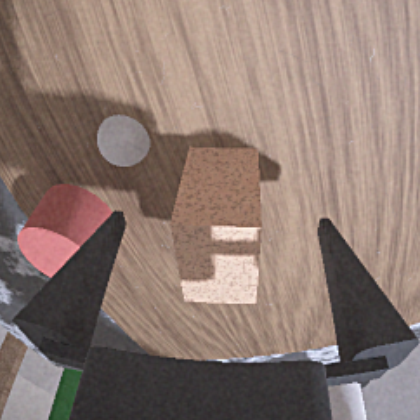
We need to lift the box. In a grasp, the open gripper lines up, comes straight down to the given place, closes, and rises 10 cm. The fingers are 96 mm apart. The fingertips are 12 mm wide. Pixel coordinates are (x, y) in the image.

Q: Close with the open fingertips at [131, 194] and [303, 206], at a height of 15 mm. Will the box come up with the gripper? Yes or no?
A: Yes
